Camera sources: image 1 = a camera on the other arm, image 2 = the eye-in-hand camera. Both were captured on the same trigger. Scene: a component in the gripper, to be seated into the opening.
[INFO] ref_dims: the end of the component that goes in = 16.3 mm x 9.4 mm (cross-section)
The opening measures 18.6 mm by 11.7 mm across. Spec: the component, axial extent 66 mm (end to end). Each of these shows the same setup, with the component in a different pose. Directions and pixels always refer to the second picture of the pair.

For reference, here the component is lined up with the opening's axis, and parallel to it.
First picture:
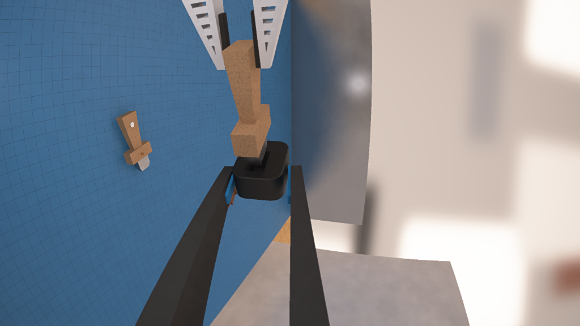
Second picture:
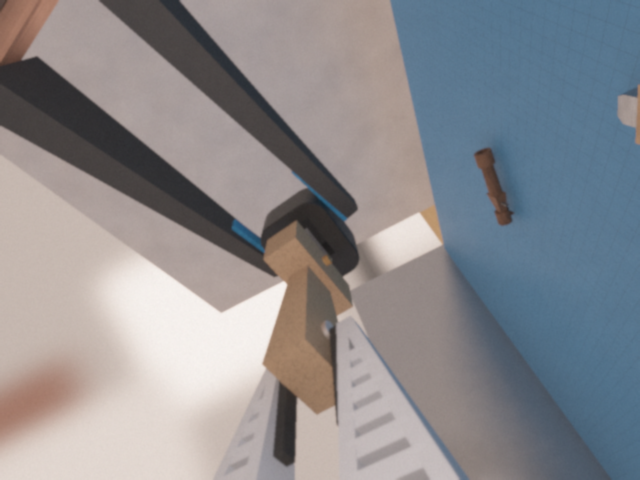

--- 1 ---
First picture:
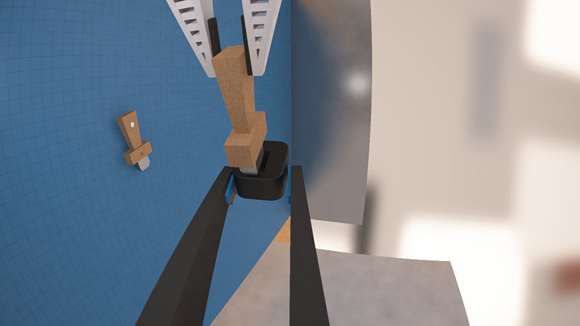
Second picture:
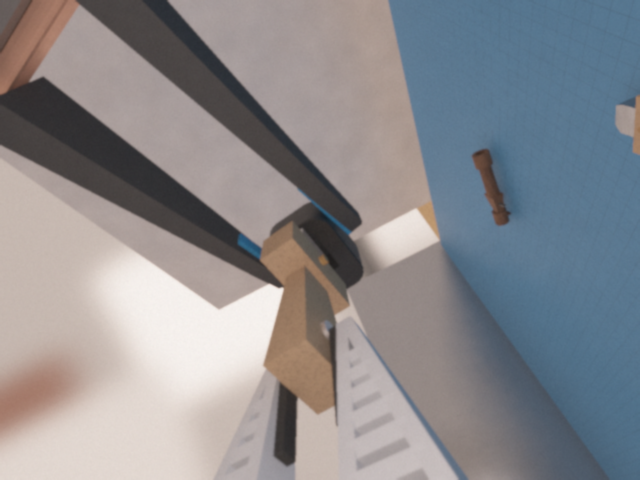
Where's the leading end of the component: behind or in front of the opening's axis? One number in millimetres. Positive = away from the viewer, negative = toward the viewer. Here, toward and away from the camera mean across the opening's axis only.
-6.1
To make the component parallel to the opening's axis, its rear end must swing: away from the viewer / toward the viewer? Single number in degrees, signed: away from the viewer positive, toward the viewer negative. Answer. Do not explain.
1
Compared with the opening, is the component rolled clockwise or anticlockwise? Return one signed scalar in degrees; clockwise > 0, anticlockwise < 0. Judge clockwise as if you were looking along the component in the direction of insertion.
0
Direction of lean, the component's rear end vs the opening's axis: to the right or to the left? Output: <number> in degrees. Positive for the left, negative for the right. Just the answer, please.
-1

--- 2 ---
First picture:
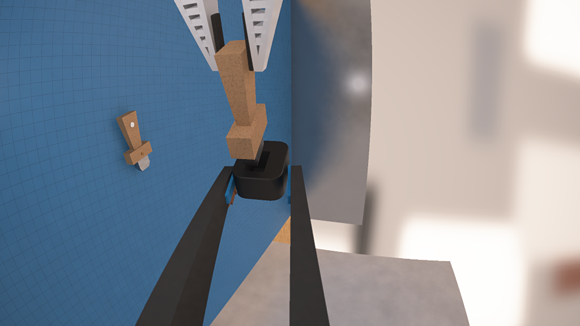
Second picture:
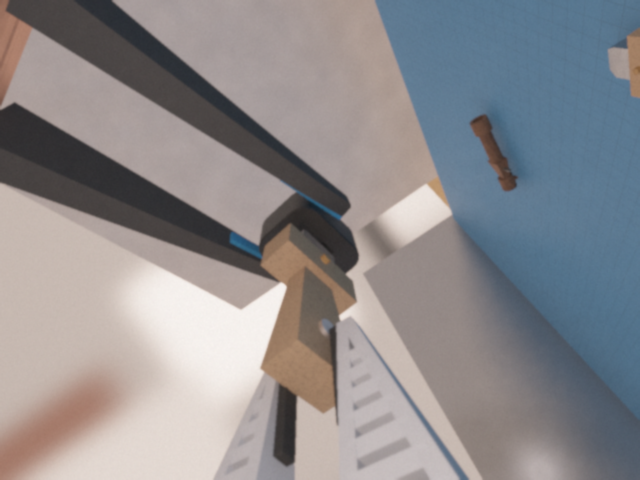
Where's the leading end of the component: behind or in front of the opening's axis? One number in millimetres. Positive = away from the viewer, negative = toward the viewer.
-1.4
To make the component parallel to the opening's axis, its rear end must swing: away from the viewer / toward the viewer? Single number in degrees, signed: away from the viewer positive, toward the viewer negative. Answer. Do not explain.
3
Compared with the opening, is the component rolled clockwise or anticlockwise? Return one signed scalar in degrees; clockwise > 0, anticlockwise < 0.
0
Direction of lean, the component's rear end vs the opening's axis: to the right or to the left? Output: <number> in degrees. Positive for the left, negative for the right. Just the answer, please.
2

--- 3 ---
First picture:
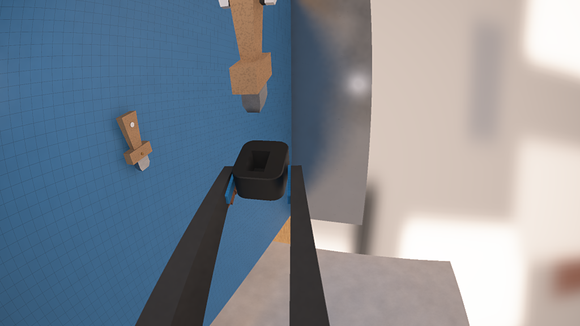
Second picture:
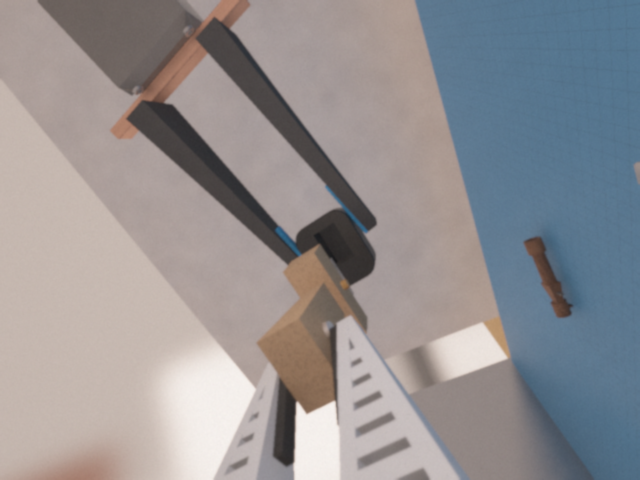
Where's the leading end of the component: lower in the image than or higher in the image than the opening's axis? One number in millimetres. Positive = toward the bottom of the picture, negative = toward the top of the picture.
7.6
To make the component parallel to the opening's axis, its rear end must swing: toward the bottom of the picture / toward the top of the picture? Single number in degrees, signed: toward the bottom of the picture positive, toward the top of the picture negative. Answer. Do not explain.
-3
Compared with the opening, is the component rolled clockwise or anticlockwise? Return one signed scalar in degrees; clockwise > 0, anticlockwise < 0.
0
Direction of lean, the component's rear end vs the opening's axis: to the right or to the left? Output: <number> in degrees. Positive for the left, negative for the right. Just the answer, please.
-2

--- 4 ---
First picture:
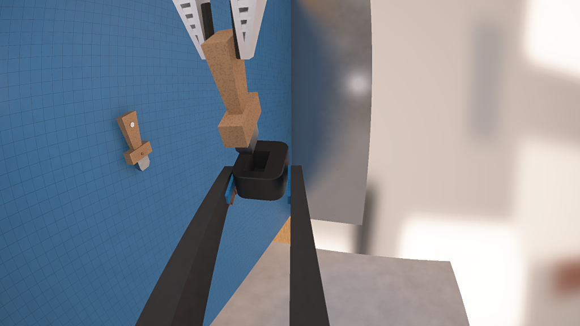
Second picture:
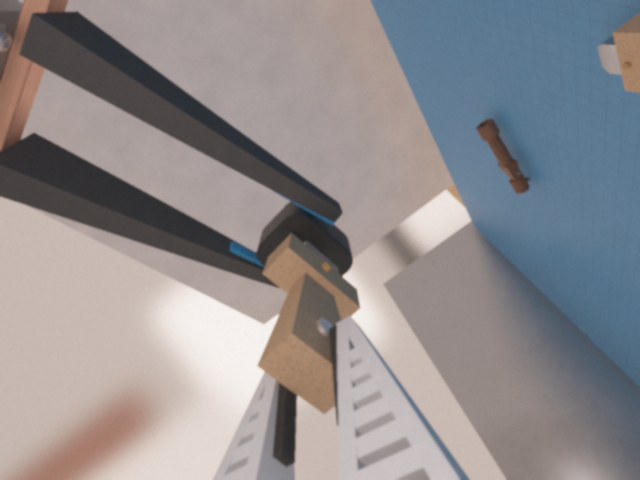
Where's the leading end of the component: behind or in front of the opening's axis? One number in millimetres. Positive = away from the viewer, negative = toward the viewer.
-1.7
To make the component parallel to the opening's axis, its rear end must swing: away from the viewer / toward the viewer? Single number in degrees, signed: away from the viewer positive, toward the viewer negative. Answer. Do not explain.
5
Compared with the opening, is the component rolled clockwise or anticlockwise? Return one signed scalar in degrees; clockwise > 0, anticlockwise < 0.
0
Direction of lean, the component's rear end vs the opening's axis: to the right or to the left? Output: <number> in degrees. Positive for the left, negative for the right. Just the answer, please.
2

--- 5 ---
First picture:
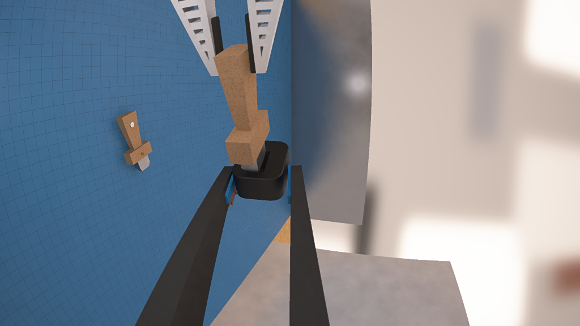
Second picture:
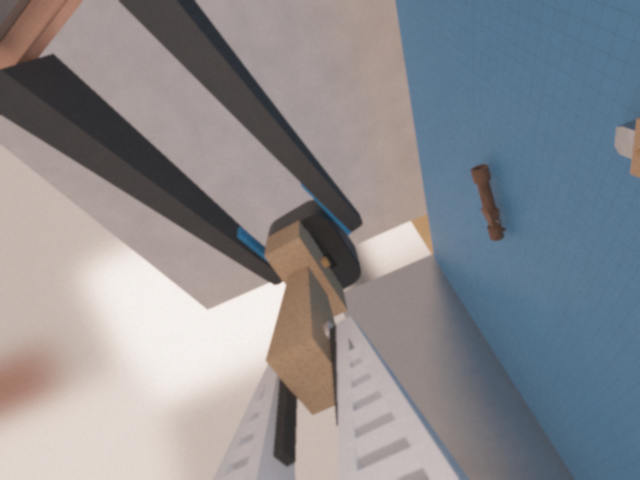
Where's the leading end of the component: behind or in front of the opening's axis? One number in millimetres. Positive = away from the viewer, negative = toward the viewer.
-4.4
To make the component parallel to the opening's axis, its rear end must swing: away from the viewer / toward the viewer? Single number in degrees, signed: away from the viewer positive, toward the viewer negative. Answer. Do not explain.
0
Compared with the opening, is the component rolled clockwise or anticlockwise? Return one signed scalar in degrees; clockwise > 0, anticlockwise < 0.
2
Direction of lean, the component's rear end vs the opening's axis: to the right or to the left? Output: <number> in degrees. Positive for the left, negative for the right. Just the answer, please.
-1
